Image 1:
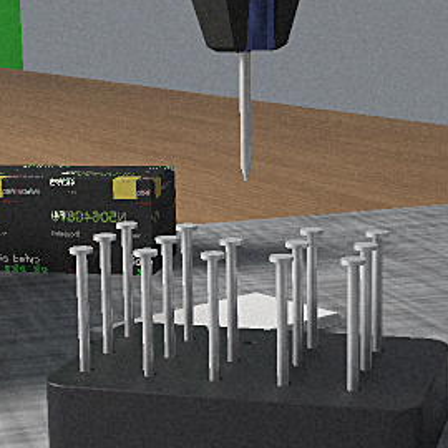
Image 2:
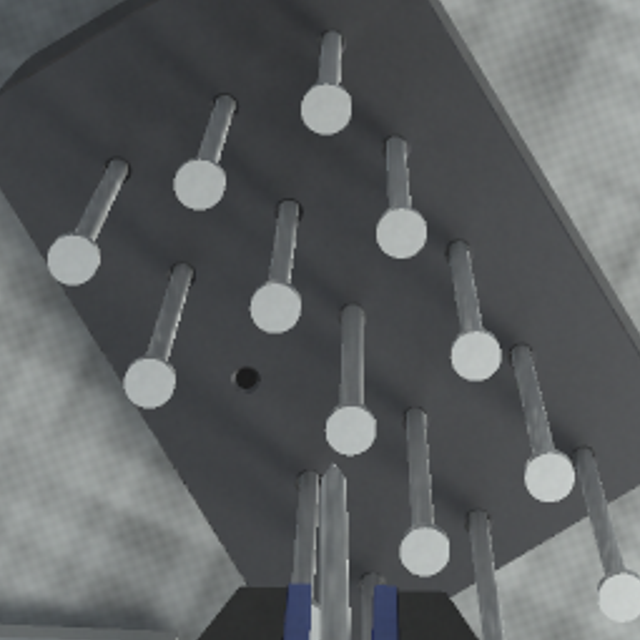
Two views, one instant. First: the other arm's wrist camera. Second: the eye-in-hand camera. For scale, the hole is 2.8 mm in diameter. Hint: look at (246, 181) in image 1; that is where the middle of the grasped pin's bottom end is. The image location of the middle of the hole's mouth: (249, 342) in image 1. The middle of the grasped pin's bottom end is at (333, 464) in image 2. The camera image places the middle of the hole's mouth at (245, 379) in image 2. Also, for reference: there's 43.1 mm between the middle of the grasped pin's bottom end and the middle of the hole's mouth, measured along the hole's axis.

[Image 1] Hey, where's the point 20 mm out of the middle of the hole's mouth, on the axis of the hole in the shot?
(248, 263)
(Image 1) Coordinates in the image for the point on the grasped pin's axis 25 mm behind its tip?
(245, 72)
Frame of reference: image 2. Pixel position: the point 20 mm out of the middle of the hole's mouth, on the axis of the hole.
(232, 461)
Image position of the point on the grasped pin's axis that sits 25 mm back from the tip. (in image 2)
(334, 612)
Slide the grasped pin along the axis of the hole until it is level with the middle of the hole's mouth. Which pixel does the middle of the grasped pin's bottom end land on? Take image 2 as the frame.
(339, 288)
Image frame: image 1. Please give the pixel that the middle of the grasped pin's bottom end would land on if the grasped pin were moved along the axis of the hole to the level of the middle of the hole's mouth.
(249, 361)
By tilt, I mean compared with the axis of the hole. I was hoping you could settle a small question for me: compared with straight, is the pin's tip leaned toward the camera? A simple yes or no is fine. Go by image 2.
No
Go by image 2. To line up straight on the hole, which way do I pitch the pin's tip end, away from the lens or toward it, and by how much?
Toward the lens, 2.1°
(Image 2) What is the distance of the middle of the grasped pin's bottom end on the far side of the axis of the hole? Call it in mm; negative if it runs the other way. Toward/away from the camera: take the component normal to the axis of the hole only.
-13.0
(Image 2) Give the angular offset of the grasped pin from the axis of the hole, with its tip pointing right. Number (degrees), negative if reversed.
-1.2
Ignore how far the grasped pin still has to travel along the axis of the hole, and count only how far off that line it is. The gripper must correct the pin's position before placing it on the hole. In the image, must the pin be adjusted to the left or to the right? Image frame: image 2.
To the left
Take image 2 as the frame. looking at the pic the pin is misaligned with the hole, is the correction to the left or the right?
to the left
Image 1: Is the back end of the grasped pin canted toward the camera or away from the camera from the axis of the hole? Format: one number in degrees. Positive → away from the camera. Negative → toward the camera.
-2.4
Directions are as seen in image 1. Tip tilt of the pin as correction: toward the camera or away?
As correction, the tip should be tilted 2.4° toward the camera.
